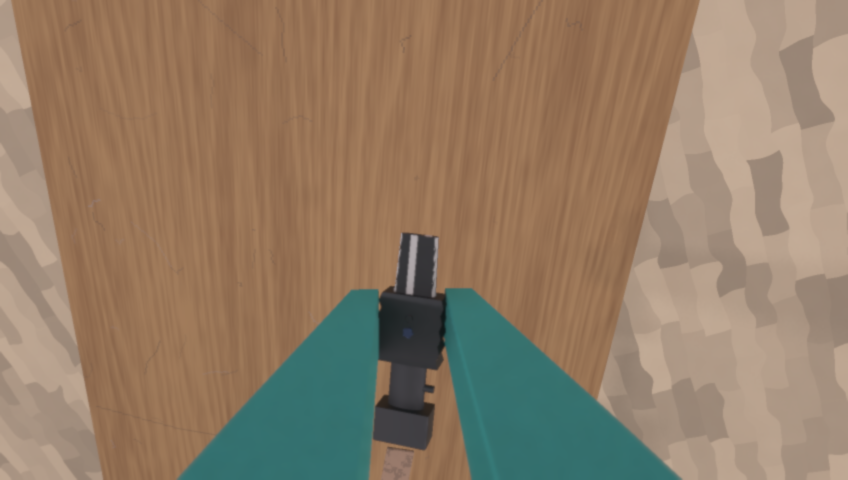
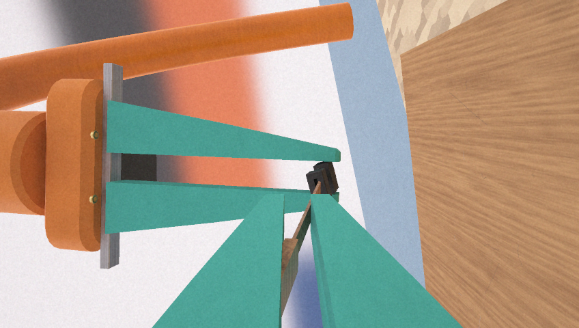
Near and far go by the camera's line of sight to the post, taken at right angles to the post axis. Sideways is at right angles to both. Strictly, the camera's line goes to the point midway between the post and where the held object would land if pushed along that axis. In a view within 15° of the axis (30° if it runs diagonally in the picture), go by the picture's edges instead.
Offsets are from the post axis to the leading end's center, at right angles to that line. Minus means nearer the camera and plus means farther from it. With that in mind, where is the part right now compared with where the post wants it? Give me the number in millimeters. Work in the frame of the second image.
+1 mm
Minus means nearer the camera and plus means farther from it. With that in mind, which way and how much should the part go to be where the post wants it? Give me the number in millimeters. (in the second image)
-1 mm
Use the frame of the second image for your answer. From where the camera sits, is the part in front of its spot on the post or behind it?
behind
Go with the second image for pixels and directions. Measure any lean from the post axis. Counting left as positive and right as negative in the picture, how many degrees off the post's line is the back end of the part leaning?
-4°
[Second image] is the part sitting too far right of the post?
no
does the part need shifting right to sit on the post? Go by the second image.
yes
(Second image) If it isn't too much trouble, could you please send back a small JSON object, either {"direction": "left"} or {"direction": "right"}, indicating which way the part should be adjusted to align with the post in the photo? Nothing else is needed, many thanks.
{"direction": "right"}
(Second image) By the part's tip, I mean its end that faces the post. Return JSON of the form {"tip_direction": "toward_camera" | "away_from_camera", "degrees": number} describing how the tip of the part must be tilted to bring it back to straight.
{"tip_direction": "away_from_camera", "degrees": 4}
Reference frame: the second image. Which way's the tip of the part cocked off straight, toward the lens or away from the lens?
Toward
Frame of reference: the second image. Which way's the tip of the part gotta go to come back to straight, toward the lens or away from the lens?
Away
